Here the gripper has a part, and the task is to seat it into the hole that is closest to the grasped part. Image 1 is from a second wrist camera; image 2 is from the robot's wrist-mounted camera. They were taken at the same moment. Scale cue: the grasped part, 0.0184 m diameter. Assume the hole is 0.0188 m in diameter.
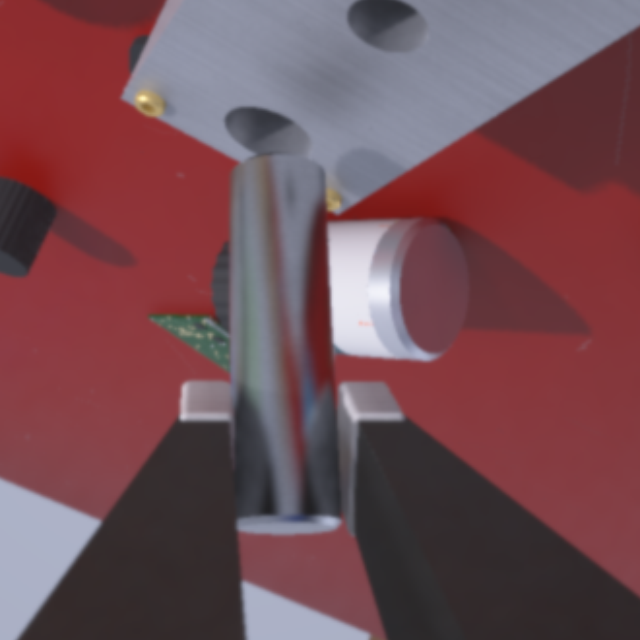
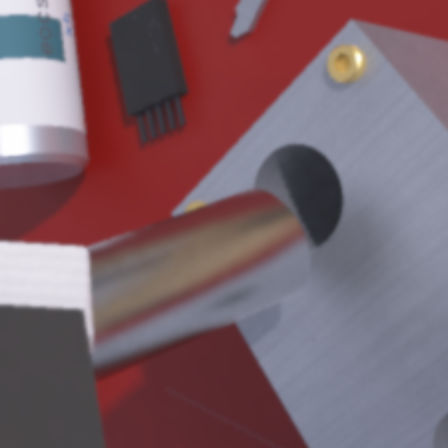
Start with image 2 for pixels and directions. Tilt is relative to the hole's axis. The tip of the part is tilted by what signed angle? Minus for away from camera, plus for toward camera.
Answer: +11°
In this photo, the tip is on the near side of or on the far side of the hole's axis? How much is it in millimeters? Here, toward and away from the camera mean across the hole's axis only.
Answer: 2.7 mm to the near side
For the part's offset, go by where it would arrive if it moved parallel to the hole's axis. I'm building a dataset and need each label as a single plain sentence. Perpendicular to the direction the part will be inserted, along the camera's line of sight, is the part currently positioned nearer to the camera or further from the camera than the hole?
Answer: It is positioned nearer to the camera.
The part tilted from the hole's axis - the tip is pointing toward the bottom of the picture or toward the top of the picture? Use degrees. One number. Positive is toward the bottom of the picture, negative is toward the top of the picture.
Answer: -17
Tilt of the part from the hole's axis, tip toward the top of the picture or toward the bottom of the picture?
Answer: Up
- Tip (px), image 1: (277, 172)
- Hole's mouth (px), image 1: (268, 135)
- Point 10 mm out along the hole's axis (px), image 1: (251, 176)
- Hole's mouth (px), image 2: (296, 197)
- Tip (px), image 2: (272, 240)
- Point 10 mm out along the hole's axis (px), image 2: (260, 195)
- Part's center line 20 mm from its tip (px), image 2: (179, 278)
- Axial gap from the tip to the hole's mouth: 10.5 mm
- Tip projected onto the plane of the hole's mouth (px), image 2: (310, 241)
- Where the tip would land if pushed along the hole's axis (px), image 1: (294, 127)
